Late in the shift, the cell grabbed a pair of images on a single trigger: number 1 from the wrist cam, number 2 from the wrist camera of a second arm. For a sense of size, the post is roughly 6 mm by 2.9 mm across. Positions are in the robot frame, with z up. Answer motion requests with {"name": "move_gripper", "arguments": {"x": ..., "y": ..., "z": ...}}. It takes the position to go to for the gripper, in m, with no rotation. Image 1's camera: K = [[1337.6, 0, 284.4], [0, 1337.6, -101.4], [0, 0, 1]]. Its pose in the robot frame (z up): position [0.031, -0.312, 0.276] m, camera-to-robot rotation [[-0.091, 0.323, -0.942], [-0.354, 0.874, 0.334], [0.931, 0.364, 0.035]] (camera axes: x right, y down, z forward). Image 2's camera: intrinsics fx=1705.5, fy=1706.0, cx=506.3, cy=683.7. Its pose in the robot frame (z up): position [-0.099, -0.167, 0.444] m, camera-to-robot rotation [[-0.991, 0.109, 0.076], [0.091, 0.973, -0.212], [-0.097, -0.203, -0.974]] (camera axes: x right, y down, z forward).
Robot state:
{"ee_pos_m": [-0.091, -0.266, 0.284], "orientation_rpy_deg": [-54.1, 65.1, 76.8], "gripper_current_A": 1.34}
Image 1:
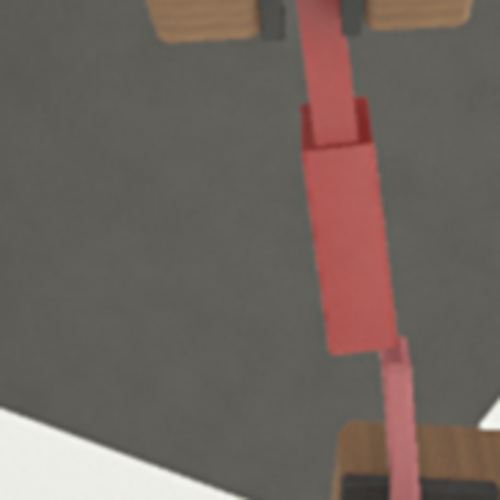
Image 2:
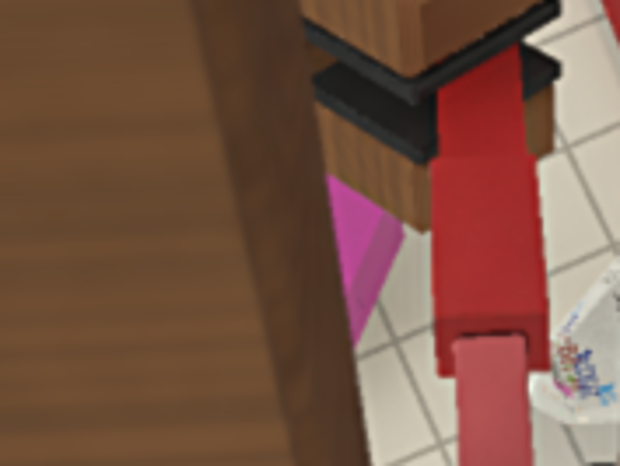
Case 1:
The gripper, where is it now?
[-0.091, -0.266, 0.284]

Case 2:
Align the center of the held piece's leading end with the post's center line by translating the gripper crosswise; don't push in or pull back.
{"name": "move_gripper", "arguments": {"x": -0.091, "y": -0.267, "z": 0.287}}
